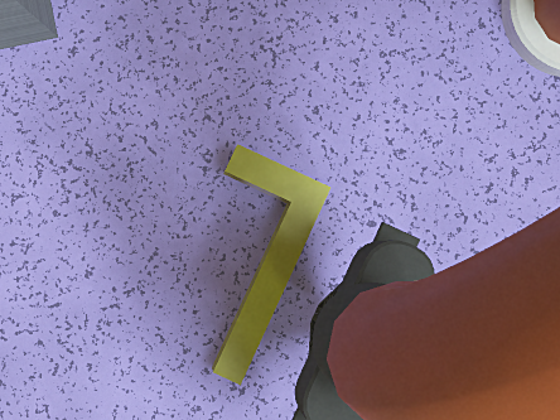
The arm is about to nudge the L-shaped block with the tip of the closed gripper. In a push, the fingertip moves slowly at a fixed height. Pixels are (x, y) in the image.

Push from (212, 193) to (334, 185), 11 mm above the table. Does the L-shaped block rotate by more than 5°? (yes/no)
yes
